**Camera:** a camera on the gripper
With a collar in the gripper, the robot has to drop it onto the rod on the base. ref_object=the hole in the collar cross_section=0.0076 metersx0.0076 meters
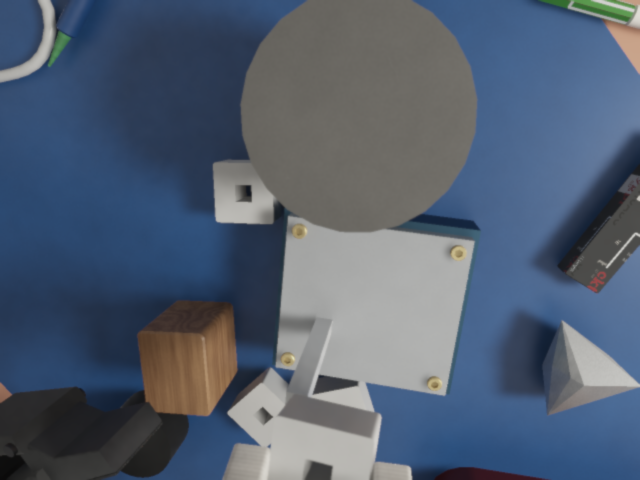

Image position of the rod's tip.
(296, 403)
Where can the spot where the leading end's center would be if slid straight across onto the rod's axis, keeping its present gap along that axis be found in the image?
(287, 426)
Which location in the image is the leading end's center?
(330, 446)
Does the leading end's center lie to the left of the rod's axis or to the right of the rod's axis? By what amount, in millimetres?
Right, 13 mm
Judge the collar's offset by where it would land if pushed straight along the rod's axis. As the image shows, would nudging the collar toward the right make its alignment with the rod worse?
Yes
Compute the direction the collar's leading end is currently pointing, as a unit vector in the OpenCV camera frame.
[0.22, -0.06, 0.97]
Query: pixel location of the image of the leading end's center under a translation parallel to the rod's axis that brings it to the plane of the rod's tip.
(335, 421)
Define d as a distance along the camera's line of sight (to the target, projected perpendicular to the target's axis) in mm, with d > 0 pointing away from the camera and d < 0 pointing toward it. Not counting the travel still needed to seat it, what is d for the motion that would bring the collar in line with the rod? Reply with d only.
-2
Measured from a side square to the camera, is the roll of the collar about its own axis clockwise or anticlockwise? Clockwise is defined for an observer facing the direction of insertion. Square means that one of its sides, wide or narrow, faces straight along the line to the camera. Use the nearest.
Anticlockwise
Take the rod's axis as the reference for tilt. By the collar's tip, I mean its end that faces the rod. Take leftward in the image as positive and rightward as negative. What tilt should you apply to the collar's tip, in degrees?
7°
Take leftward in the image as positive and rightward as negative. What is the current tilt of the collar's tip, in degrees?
-7°
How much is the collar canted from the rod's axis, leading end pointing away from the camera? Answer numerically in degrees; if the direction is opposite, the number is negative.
9
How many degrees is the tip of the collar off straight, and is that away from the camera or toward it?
9°, away from the camera
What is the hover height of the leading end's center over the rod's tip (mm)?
12 mm
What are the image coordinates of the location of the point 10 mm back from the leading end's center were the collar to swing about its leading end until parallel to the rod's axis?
(325, 471)
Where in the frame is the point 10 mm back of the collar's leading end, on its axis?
(322, 464)
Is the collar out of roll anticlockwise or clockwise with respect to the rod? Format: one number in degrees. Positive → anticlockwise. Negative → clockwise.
0
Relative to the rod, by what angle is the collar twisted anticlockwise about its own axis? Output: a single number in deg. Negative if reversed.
0
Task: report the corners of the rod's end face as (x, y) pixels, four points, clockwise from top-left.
(286, 391), (307, 395), (305, 414), (284, 411)
